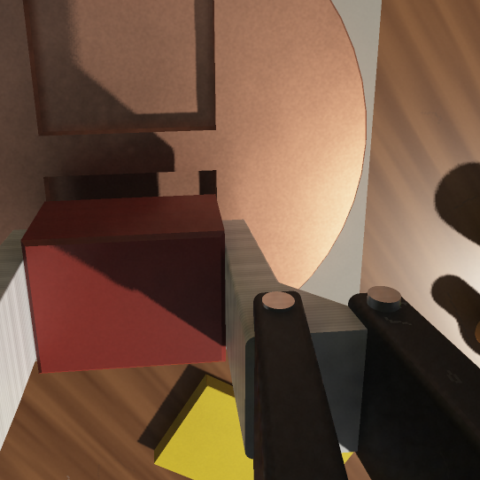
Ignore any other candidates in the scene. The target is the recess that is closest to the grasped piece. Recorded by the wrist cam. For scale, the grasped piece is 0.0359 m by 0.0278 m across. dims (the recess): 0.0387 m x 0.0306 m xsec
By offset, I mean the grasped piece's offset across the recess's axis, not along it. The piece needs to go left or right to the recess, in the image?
Left
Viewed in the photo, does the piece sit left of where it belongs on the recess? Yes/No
No
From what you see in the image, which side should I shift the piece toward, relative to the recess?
The left
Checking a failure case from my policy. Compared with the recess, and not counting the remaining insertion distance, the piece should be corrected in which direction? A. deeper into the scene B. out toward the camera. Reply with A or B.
B
